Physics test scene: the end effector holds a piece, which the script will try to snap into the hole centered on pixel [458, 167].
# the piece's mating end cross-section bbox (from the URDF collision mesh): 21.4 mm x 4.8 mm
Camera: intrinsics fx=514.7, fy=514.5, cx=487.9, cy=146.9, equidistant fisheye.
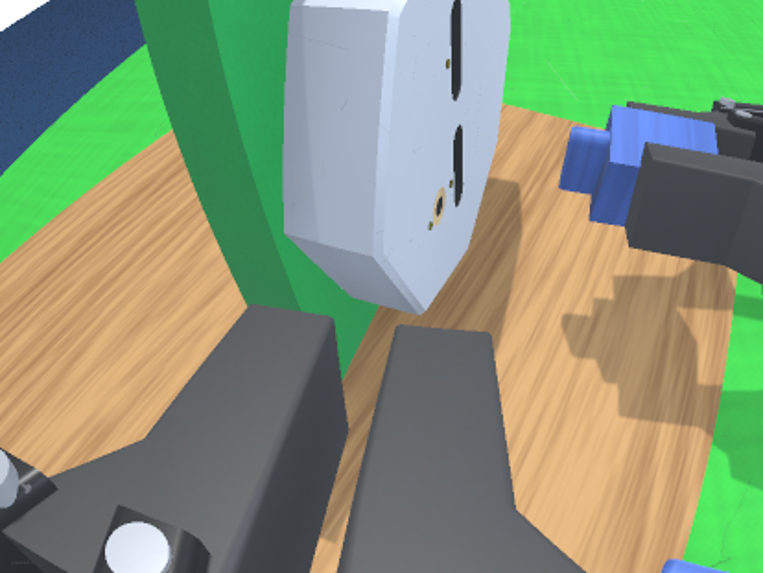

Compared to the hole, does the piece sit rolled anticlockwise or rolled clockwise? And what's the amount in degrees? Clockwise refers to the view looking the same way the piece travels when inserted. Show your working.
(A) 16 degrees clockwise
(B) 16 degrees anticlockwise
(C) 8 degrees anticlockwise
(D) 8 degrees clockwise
Across its tip, its midline runs from x=563, y=167 to x=565, y=151
Matched to the hole, that would run from x=564, y=165 to x=565, y=153
So it's rolled about 16° anticlockwise
So: B
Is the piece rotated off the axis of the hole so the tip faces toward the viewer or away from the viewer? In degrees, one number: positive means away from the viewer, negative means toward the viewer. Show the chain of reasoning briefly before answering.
If it were straight, the piece would be seen about 88° from end-on
It's seen about 93° from end-on
Its rear end leans 93 - 88 = 5° away from the viewer, so its tip points toward the viewer
So: -5
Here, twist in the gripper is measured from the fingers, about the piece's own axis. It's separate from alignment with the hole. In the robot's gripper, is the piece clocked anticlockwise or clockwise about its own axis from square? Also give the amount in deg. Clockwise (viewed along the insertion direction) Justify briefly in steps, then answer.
Across its tip, its midline runs from x=563, y=167 to x=565, y=151
Square in the fingers, that would run from x=564, y=162 to x=565, y=155
So it's rolled about 32° anticlockwise
So: anticlockwise, 32 degrees
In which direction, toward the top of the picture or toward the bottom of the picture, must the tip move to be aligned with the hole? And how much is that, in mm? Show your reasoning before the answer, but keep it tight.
Tip at x=564, y=159, hole at x=458, y=167
Gap along the axis ≈ 25.7 mm
Pushed straight in, it lands at x=457, y=141
Its miss has a component of 25.3 px toward the top of the picture
Scale that way ≈ 4.11 px/mm
Offset = 25.3 / 4.11 = 6.2 mm
So: down, 6.2 mm
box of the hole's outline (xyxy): [453, 126, 462, 205]
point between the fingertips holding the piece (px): x=629, y=163
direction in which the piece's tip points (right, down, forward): [-0.98, -0.16, 0.10]
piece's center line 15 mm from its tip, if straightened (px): x=628, y=169
